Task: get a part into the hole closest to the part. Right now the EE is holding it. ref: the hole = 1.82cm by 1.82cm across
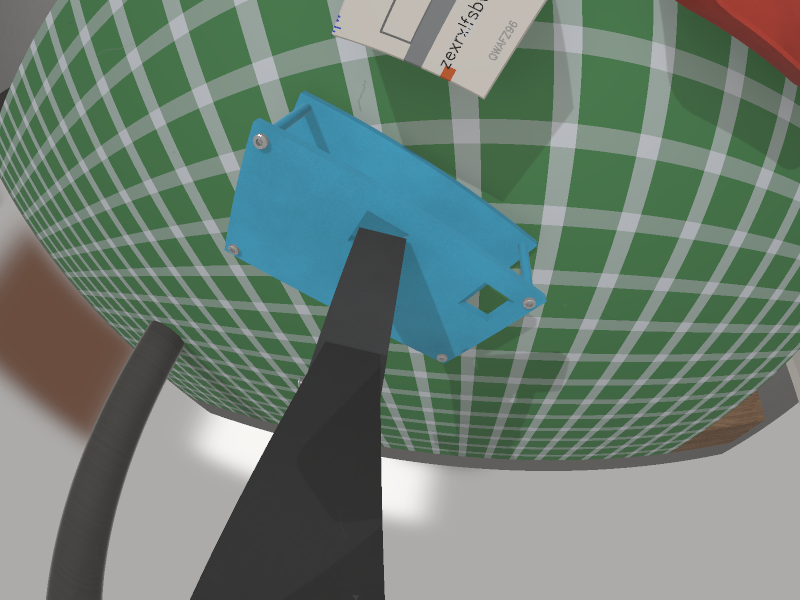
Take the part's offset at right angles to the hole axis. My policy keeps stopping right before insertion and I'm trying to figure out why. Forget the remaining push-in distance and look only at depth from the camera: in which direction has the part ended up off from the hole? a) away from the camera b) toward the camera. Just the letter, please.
a
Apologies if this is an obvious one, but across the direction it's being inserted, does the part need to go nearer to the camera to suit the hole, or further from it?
nearer
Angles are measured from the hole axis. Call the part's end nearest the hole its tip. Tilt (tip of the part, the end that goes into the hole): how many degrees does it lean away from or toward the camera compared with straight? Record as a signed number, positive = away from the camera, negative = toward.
6°
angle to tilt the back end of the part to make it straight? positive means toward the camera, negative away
-6°
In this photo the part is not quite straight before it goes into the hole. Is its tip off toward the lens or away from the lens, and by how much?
Away from the lens, 6°
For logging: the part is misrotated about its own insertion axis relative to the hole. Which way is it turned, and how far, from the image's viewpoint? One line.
counterclockwise 19 degrees
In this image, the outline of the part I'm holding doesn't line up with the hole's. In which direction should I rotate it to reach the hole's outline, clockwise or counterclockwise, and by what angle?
Clockwise, 19°.
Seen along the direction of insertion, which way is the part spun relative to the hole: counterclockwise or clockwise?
It's spun counterclockwise.
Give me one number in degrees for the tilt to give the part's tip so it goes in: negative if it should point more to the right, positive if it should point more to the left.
-3°
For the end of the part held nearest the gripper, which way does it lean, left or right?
right
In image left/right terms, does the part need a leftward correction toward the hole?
Yes
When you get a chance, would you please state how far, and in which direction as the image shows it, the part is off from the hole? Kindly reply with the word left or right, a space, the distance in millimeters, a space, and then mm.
right 2.2 mm
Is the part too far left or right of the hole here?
right
